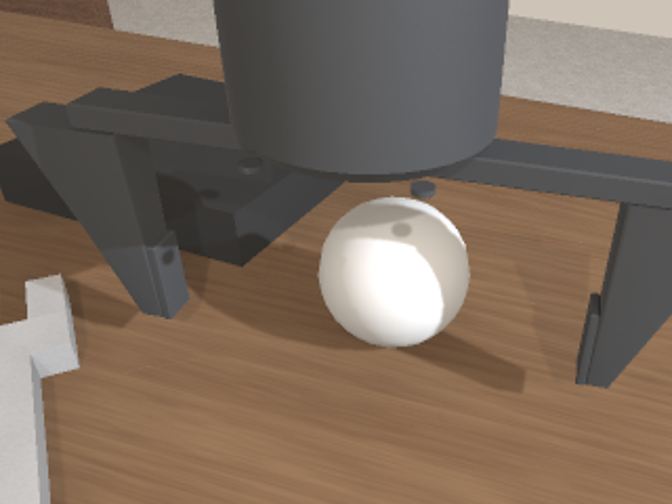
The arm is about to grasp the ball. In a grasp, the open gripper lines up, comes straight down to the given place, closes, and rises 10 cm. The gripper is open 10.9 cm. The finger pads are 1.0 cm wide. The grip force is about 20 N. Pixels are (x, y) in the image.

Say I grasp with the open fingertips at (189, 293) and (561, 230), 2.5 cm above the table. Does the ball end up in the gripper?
Yes.
